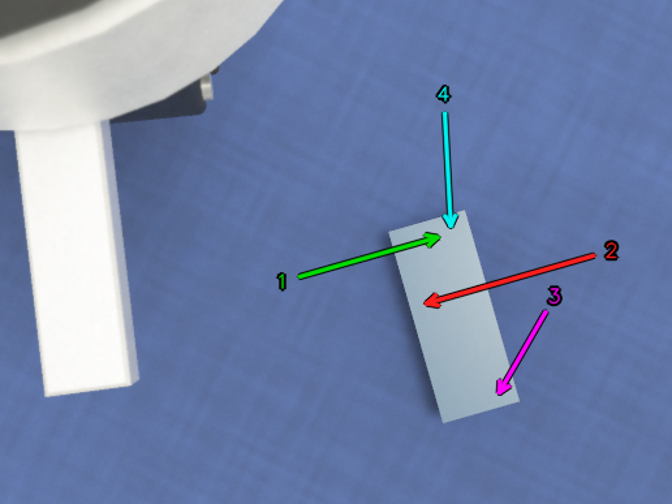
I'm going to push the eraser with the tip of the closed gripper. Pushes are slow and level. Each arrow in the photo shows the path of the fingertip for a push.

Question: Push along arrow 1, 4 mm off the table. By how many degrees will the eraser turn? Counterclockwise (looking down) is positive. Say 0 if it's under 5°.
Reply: -41
